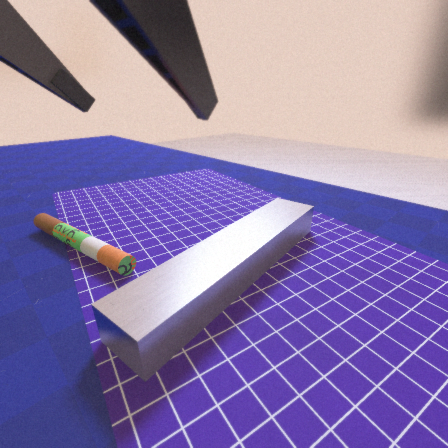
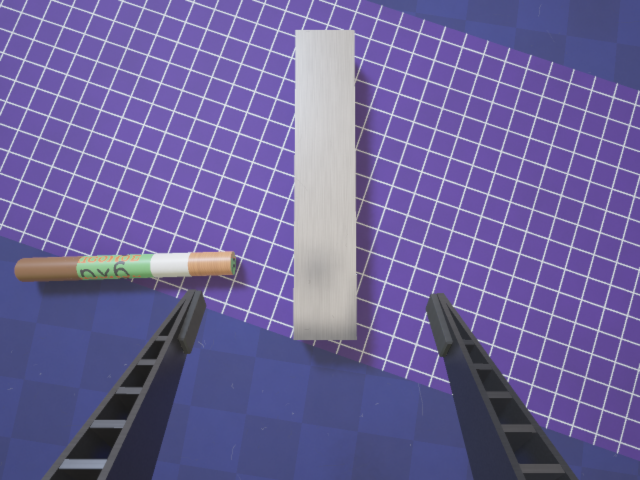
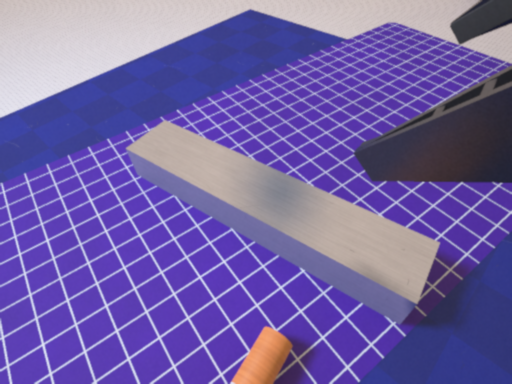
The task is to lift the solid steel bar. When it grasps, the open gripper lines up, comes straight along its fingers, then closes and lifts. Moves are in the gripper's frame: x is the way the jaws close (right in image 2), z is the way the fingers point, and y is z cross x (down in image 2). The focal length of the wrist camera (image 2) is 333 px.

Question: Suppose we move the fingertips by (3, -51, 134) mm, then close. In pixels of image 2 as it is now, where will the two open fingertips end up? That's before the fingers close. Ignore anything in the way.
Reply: (256, 49) and (395, 52)

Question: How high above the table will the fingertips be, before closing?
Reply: 61 mm

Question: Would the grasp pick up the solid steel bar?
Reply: No

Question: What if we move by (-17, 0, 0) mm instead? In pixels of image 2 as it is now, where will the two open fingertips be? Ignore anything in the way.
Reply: (155, 296) and (379, 300)

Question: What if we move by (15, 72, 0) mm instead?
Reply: (266, 395) and (425, 397)

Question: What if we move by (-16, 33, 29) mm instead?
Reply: (200, 295) and (362, 298)

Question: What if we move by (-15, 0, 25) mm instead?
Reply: (184, 248) and (376, 251)

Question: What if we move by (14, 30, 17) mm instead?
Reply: (260, 311) and (434, 314)

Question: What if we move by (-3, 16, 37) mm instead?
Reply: (226, 257) and (393, 259)

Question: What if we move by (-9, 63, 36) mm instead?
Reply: (229, 320) and (369, 322)

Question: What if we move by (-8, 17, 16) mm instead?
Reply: (205, 293) and (390, 296)
